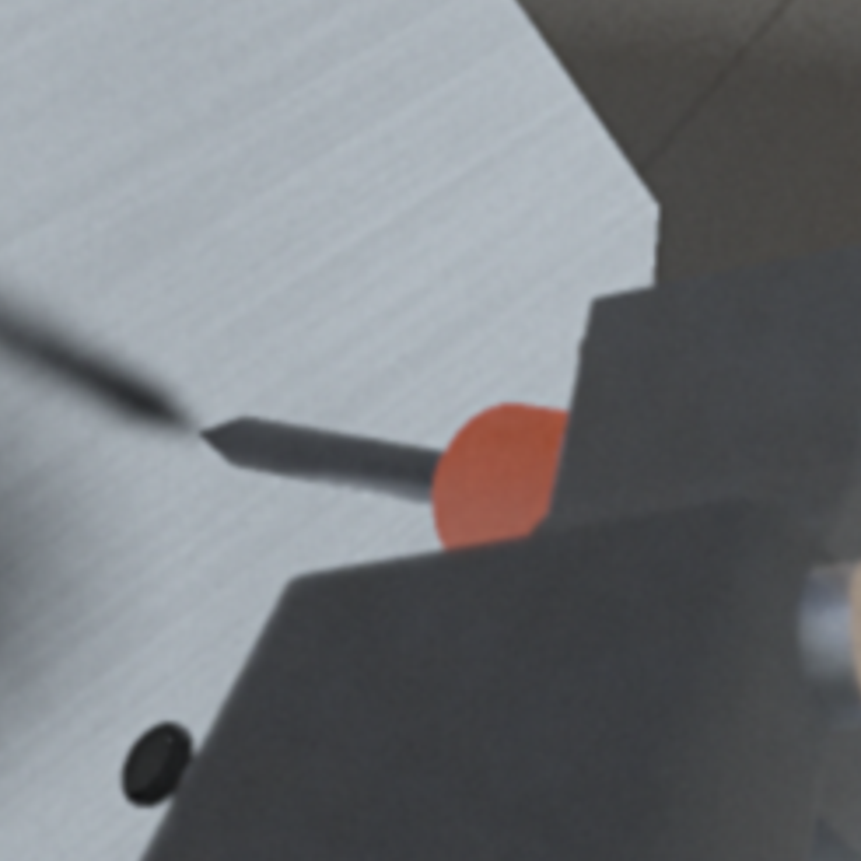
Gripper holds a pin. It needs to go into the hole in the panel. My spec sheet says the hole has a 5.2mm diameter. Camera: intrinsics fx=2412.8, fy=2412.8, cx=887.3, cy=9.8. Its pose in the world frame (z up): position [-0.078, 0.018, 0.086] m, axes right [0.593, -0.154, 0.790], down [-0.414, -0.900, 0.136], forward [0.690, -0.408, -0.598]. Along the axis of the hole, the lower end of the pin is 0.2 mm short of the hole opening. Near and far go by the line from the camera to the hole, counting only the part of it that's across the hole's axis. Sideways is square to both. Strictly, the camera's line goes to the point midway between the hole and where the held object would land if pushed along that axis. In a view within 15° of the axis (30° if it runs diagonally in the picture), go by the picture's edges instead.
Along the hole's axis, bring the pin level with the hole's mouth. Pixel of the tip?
(200, 433)

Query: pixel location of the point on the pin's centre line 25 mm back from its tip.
(461, 483)

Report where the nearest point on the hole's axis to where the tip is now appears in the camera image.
(160, 765)

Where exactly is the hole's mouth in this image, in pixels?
(158, 764)

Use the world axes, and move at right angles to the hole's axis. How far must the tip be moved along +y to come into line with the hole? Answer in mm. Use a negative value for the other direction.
-17.5

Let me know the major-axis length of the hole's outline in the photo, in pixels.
95 px

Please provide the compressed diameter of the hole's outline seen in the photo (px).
64 px

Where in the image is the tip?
(202, 433)

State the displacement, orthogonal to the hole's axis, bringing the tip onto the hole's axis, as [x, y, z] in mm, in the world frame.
[-9.1, -17.5, 0.0]

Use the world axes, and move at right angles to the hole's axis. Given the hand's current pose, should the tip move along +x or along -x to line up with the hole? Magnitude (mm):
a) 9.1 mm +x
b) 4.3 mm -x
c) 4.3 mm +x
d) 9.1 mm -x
d

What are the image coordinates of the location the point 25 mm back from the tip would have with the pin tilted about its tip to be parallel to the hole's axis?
(501, 550)

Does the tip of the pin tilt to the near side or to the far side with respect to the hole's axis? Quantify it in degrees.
Far side, 10 deg

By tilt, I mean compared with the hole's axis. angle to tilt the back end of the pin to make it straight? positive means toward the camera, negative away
-10°

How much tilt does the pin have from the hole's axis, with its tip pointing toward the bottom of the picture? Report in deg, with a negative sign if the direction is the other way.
+5

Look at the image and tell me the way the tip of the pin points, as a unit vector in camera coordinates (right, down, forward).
[-0.72, 0.02, 0.69]

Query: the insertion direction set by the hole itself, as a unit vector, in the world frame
[0.00, 0.00, -1.00]
